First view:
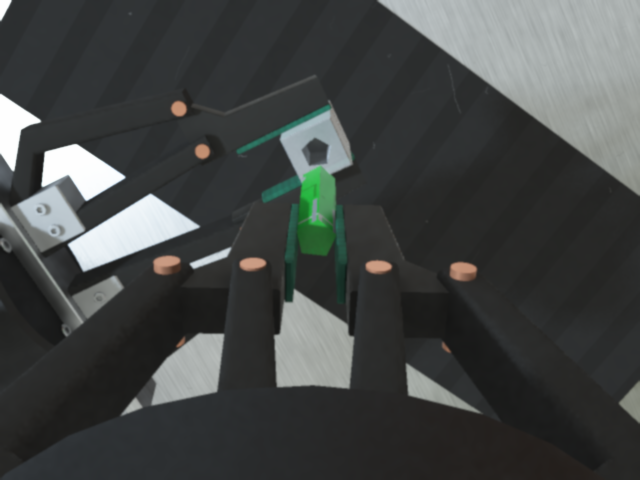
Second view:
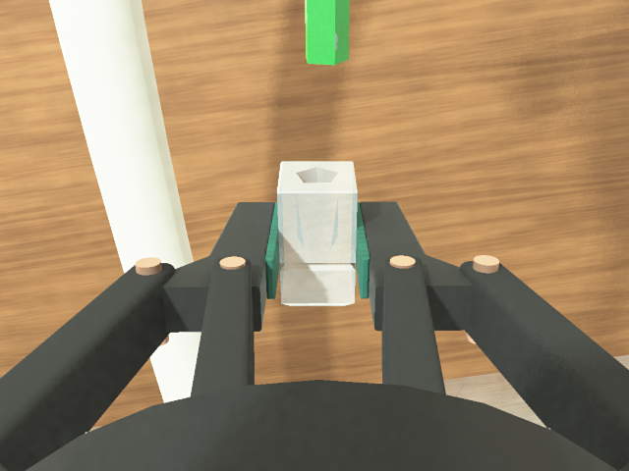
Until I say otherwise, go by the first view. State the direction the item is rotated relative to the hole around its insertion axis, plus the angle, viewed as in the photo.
clockwise, 14°
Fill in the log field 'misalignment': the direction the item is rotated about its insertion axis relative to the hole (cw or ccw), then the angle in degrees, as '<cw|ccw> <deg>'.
cw 14
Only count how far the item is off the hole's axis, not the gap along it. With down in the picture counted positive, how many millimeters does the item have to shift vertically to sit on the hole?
-1.7 mm
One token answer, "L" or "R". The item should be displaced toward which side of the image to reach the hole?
L
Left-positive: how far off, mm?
-0.7 mm
